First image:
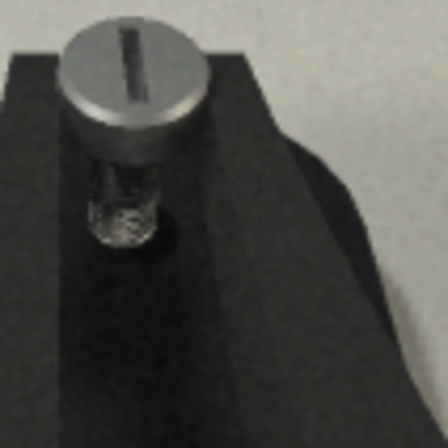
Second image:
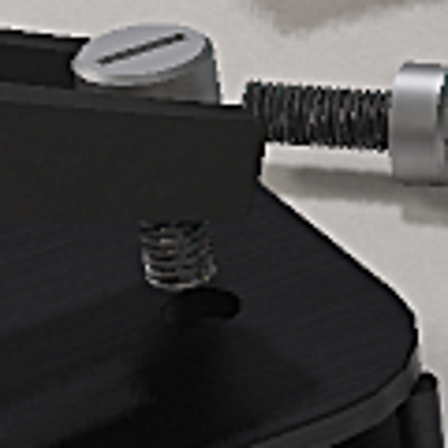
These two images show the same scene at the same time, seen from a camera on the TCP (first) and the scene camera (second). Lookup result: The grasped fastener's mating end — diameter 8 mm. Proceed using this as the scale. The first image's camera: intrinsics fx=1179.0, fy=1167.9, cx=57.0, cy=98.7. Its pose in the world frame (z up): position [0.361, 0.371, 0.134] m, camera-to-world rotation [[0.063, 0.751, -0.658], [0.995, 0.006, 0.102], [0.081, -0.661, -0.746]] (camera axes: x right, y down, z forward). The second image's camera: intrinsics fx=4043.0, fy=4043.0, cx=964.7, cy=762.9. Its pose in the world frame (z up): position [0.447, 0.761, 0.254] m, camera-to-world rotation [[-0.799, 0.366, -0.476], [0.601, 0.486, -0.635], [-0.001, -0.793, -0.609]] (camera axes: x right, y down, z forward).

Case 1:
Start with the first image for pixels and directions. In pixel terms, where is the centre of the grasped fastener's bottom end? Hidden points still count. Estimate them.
(122, 221)

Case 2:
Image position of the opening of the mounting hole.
(143, 232)

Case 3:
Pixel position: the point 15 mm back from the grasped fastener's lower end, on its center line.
(128, 141)

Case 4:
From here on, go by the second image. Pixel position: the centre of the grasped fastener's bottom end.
(182, 275)

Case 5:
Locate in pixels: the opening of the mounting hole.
(201, 307)

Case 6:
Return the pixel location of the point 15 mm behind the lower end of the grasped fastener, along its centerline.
(160, 152)

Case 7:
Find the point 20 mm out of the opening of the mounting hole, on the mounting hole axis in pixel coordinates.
(180, 150)

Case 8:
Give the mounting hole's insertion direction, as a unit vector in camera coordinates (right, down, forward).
[0.00, 0.79, 0.61]

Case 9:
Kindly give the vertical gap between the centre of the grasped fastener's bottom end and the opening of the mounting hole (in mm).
3

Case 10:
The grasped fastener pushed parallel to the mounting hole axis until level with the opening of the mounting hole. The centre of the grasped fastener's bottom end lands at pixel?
(185, 297)

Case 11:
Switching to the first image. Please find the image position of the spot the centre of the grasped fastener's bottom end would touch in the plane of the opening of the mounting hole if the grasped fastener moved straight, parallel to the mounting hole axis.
(119, 235)

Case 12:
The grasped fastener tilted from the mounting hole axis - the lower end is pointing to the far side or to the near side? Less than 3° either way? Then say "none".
none

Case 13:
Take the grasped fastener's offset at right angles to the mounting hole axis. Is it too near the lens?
Yes

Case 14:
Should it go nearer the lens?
No

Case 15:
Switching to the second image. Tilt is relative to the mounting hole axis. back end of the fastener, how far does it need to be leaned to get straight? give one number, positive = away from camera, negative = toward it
-4°

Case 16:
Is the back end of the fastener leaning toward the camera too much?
No
